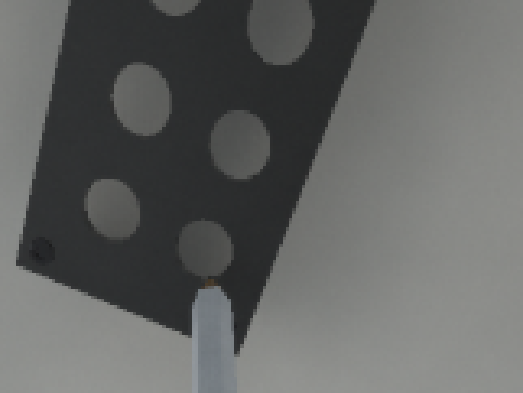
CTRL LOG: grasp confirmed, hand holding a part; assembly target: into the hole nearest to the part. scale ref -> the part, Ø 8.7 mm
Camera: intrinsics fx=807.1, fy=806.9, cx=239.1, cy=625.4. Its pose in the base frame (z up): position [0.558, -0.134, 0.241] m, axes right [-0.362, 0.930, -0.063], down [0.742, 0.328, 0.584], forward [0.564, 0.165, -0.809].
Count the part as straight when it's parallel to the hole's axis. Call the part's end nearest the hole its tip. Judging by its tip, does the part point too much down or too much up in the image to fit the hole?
up

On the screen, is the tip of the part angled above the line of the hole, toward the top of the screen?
Yes

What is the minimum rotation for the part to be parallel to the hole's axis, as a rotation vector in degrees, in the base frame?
[8, -5, 0]
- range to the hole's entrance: 21.2 cm

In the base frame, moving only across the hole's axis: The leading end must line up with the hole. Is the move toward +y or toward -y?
-y
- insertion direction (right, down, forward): [0.06, -0.58, 0.81]
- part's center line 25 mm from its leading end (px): (211,321)
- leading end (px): (210,278)

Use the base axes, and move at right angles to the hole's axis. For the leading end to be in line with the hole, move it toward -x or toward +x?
-x

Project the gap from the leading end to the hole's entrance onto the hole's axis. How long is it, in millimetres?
Hard to tell when looking along the axis: roughly 0 to 21 mm. A side view would help.

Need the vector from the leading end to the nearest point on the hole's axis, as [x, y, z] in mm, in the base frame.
[-4.3, -3.6, 0.0]

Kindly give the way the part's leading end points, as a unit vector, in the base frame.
[-0.08, -0.14, -0.99]

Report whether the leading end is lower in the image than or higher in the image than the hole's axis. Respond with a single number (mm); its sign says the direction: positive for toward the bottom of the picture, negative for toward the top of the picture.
+5
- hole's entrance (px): (203,251)
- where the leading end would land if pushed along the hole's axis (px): (211,275)
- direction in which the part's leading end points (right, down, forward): [-0.04, -0.68, 0.73]
